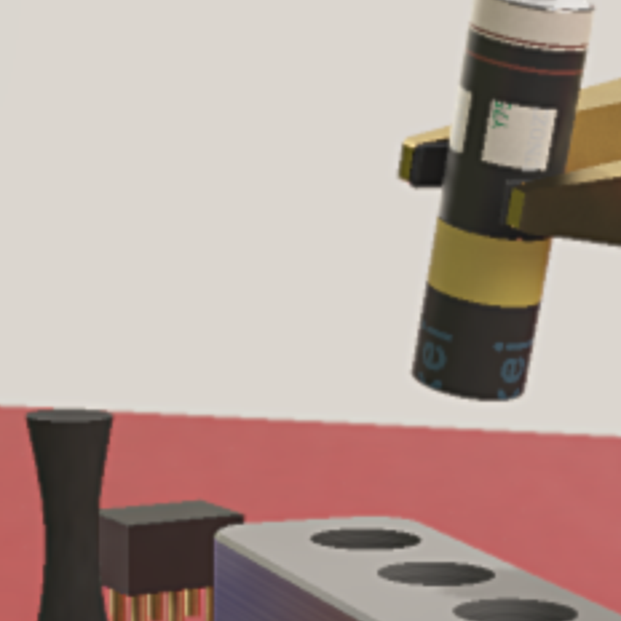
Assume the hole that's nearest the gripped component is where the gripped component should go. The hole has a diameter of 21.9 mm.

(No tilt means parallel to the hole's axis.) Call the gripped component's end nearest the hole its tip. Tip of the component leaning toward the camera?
No
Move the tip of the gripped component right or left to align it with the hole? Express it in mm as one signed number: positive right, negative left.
-5.0
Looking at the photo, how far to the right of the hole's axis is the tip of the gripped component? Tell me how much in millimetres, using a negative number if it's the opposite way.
5.0
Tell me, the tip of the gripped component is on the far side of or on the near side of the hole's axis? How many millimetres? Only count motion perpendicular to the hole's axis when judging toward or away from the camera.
Hard to tell from this view: probably between 6.0 mm to the near side and 5.0 mm to the far side. I'd look again from closer, or from another side.
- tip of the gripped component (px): [467, 383]
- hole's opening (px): [436, 573]
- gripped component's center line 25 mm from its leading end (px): [491, 250]
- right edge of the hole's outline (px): [495, 574]
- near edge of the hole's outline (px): [435, 586]
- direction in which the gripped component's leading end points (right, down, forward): [-0.17, 0.90, 0.40]
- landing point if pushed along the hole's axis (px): [463, 570]
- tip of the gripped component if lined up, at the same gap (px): [440, 385]
